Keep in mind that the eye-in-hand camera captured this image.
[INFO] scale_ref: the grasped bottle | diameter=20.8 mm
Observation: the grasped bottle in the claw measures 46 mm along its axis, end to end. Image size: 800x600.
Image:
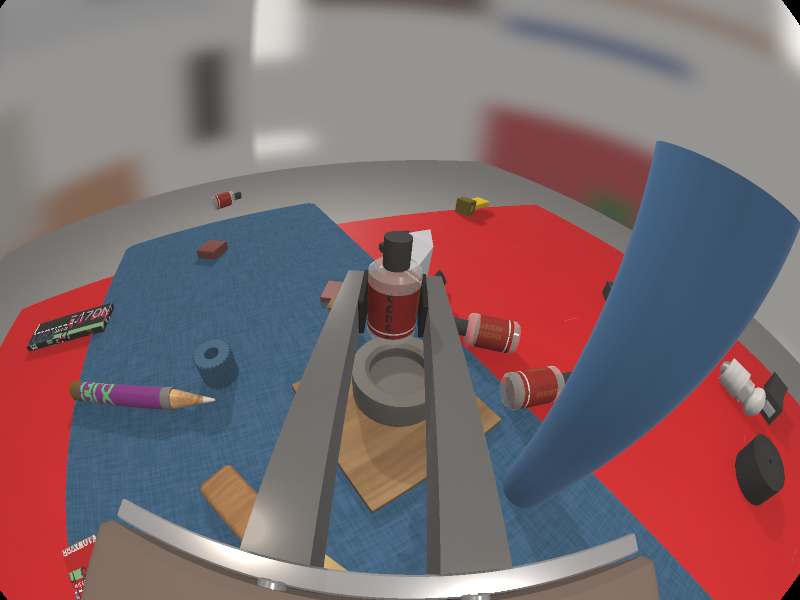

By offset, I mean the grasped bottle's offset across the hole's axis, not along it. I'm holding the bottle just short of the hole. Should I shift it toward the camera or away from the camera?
I should shift it toward the camera.

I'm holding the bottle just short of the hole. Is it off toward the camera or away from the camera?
It's off away from the camera.

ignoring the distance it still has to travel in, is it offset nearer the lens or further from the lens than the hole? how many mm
further from the lens, 2 mm

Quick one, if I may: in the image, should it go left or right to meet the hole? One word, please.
right
